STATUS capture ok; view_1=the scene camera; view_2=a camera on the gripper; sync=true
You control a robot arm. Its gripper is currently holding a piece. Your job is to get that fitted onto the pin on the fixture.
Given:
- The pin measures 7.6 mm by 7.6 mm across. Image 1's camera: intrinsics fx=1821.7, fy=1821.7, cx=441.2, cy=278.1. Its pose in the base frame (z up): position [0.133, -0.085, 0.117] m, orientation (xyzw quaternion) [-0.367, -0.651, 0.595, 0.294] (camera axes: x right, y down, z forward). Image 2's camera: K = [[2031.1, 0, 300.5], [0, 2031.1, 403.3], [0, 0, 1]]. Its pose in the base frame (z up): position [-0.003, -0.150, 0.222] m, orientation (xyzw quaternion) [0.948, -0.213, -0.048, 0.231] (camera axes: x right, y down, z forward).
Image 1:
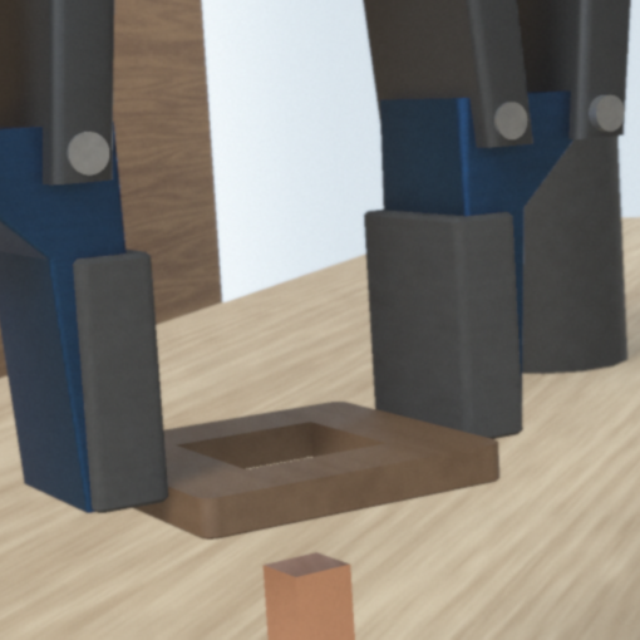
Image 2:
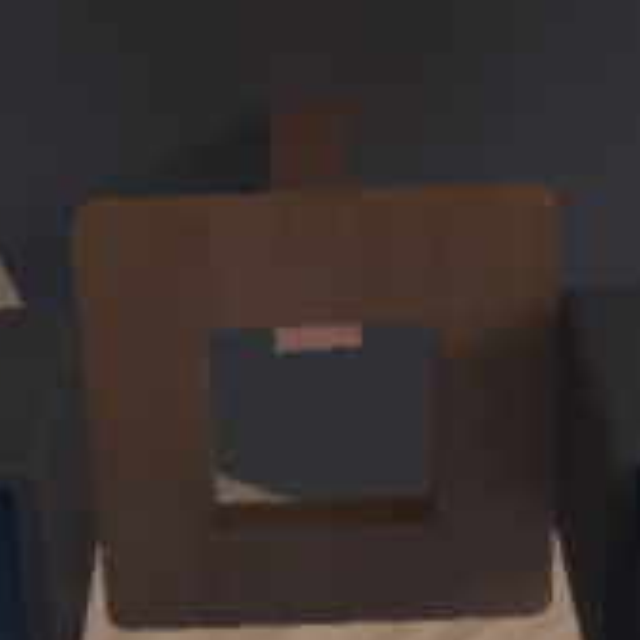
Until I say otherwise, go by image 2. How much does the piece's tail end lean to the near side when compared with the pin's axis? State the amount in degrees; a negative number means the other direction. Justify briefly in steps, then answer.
If it were straight, the piece would be seen about 27° from end-on
It's seen about 27° from end-on
Its tail end leans 27 - 27 = 0°
Answer: 0
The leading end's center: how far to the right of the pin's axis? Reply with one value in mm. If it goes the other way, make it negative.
0.2
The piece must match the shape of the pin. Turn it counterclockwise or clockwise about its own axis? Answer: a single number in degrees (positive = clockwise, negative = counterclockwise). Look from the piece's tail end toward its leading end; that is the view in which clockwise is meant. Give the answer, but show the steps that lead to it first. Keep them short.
Across its leading end, its midline runs from (93, 411) to (550, 395)
Matched to the pin, that would run from (95, 422) to (550, 384)
So it's rolled about 3° clockwise
Answer: -3
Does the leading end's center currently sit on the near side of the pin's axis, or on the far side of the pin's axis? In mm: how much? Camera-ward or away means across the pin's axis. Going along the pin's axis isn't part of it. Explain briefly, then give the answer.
Image 2: leading end at (321, 403), pin at (315, 310)
Image 1: leading end at (282, 481), pin at (306, 564)
Let g be the gap along the axis, d the offset away from image 2's camera, and s the offset to the right in image 2
s ≈ 0.2 mm
In image 2 it looks 8.0 mm out along the axis: 0.42 g + 0.91 d = 8.0
In image 1 it looks 10.2 mm out along the axis: 0.96 g + 0.24 d - 0.12 s = 10.2
Solving: g = 9.6 mm, d = 4.4 mm
Answer: far side, 4.4 mm
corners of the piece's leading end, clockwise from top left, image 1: (69, 482), (342, 433), (506, 480), (206, 542)
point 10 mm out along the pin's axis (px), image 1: (301, 482)
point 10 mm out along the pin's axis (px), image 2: (317, 359)
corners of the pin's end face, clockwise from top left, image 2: (268, 274), (355, 267), (361, 345), (277, 352)
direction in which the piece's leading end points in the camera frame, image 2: [-0.01, -0.46, 0.89]
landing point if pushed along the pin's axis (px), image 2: (320, 354)
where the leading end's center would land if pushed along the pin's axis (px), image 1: (287, 557)
